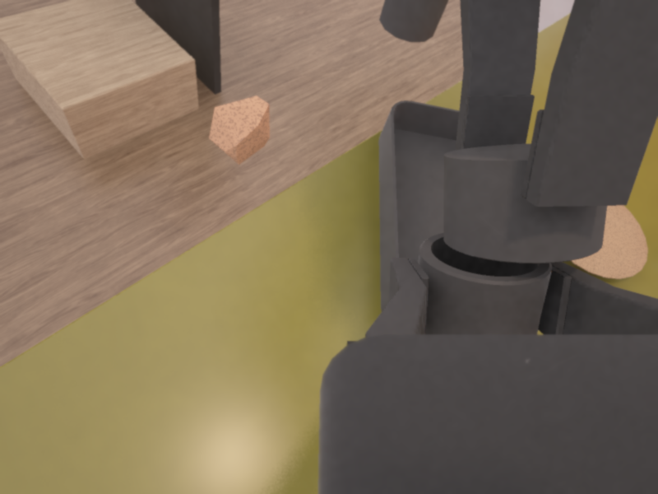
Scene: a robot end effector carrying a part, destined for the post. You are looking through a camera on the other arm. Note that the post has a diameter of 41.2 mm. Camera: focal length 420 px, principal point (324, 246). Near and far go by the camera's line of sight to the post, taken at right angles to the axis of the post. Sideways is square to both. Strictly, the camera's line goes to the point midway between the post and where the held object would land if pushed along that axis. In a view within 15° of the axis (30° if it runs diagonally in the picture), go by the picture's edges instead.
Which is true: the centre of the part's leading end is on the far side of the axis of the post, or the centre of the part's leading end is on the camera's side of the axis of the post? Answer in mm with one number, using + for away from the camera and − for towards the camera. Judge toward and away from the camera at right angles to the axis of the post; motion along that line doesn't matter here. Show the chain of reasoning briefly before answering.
Leading end at (517, 239), post at (483, 252)
Gap along the axis ≈ 4.8 mm
Pushed straight on, it lands at (514, 252)
Its miss has a component of 5.3 px away from the camera
Scale that way ≈ 1.16 px/mm
Offset = 5.3 / 1.16 = 4.6 mm
Answer: 4.6
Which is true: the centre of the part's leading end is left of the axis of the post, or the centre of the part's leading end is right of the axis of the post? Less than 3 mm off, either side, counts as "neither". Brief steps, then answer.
Leading end at (517, 239), post at (483, 252)
Gap along the axis ≈ 4.8 mm
Pushed straight on, it lands at (514, 252)
Its miss has a component of 31.1 px right
Scale that way ≈ 3.27 px/mm
Offset = 31.1 / 3.27 = 9.5 mm
Answer: Right
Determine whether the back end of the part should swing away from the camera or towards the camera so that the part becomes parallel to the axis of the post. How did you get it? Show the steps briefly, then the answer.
Leading end at (517, 239)
20 mm back along its center line: (521, 177)
If it were straight, that would be at (529, 179)
The difference has a component of 1.0 px away from the camera
At about 0.75 px/mm, that's 1.0 / 0.75 = 1.3 mm
Its back end leans asin(1.3 / 20) = 4° that way, so its leading end points towards the camera
Answer: Towards
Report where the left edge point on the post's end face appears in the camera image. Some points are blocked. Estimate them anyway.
(423, 243)
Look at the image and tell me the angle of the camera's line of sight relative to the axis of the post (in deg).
67°
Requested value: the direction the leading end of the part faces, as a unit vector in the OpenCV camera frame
[0.08, 0.95, 0.29]
